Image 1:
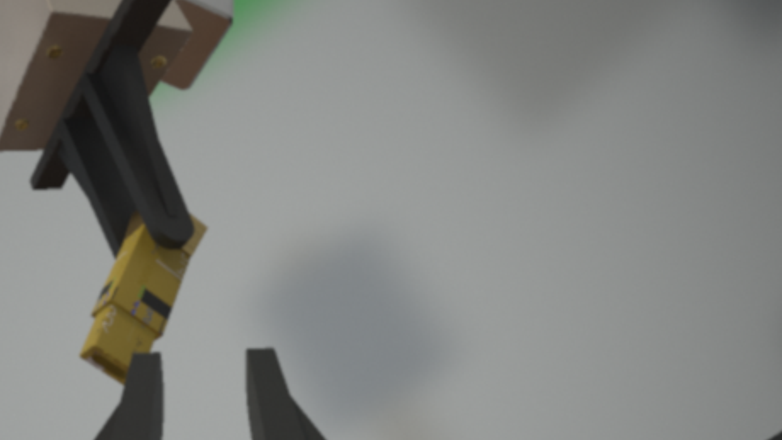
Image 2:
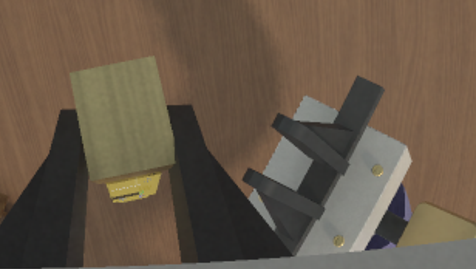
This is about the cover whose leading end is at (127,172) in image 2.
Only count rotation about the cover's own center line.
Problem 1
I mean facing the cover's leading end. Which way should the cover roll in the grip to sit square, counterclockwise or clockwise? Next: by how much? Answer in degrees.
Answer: 10 degrees counterclockwise

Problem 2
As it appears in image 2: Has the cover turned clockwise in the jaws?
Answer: no

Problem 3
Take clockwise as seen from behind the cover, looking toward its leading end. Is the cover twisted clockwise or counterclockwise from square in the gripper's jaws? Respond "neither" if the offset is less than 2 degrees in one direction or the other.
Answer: counterclockwise

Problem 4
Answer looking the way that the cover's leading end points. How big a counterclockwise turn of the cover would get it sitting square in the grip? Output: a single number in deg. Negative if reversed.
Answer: -10
